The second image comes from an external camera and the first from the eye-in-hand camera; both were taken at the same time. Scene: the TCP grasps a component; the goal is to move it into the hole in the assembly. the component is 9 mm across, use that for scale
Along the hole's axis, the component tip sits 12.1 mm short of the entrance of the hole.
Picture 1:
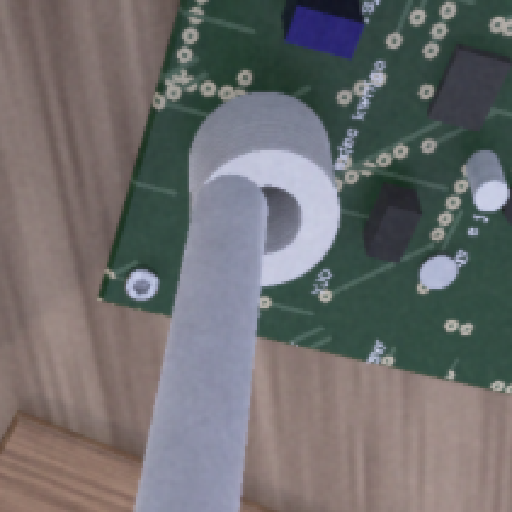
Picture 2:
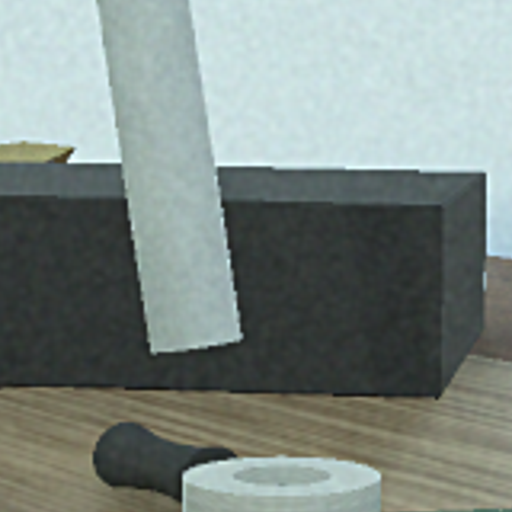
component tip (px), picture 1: (230, 211)
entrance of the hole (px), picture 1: (265, 221)
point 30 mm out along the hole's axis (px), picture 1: (278, 360)
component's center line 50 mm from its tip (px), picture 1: (199, 428)
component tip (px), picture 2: (196, 345)
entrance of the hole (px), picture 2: (282, 475)
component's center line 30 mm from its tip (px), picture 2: (149, 42)
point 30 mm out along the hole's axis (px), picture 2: (283, 169)
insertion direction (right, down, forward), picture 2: [-0.02, 0.99, 0.17]
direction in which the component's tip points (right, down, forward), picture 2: [0.14, 0.98, 0.10]
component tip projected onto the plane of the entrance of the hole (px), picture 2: (197, 465)
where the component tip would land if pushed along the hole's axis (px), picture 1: (226, 160)
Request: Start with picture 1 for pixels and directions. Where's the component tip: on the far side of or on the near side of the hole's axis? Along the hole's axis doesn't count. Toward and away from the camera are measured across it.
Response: near side
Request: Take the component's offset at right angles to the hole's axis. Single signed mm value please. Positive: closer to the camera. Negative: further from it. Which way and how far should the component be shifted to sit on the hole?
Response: -9.1
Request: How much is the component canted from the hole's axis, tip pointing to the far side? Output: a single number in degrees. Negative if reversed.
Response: +9
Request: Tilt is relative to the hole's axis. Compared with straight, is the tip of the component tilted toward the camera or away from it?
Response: The tip is tilted 9° away from the camera.
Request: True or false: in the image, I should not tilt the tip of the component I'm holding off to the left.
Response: False
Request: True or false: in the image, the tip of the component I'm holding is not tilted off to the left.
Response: True
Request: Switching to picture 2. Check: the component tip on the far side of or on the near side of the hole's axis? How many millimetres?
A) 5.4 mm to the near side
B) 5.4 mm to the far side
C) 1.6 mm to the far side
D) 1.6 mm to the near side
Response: B
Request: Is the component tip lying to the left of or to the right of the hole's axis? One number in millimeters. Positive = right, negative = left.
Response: -8.4
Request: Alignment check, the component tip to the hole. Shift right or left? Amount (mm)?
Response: right, 8.4 mm
